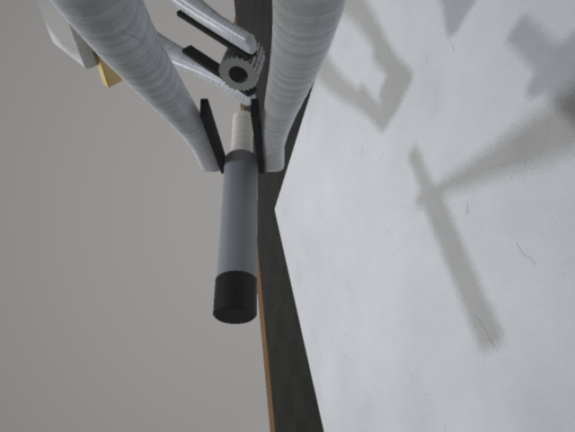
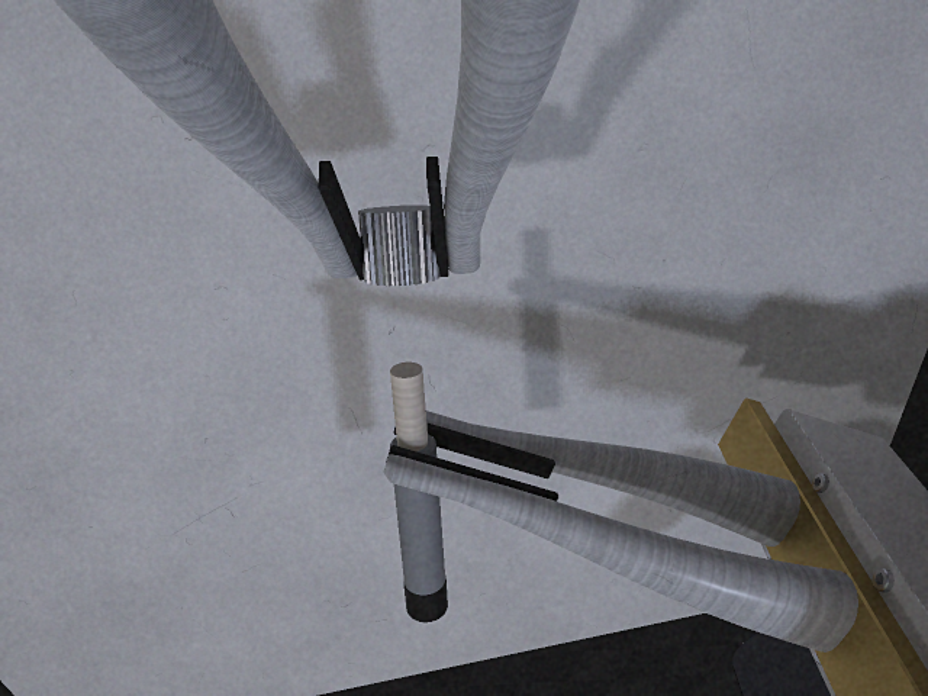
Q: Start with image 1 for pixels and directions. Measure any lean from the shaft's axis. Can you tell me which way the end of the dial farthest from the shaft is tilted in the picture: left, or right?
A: Right
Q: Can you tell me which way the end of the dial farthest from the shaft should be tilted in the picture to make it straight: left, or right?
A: Left
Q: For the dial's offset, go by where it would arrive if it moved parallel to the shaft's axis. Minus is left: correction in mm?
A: 3 mm
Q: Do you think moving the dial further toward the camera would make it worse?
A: Yes
